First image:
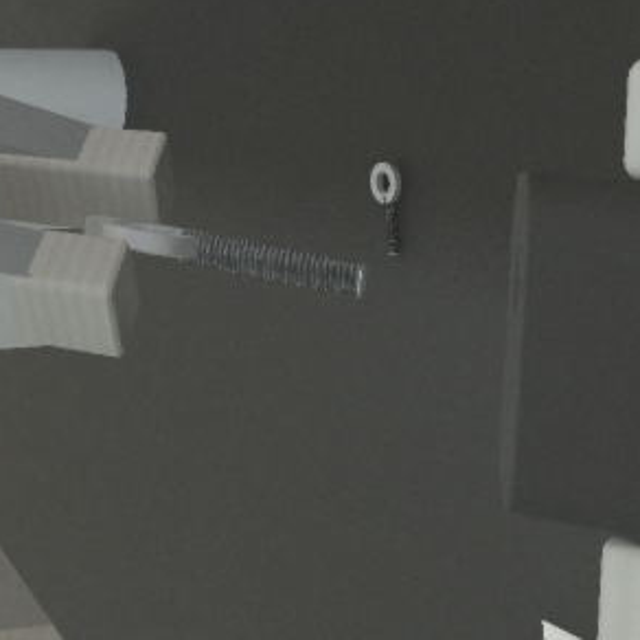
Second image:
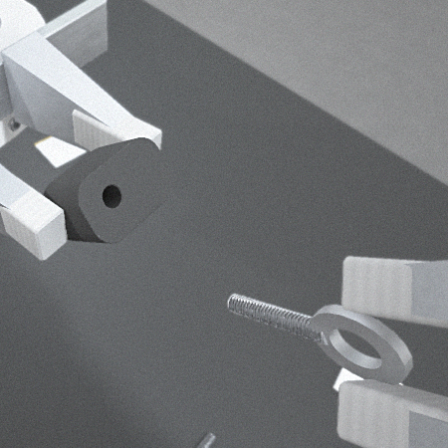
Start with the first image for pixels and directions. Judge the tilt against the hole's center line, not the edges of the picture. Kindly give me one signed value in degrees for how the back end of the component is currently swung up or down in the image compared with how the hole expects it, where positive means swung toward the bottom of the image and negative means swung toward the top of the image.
-4°
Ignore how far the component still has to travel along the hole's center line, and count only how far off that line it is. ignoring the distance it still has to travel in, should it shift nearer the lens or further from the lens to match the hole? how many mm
nearer the lens, 30.8 mm
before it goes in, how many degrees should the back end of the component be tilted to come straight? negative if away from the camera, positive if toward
+5°
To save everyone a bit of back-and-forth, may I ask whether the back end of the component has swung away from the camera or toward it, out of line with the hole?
Away
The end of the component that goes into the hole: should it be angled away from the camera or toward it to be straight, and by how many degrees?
Away from the camera, 5°
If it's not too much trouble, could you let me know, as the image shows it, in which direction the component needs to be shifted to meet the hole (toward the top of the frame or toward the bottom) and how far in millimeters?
Toward the top of the frame, 2.0 mm
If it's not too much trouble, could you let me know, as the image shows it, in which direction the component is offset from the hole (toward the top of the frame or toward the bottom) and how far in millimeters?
Toward the bottom of the frame, 2.0 mm
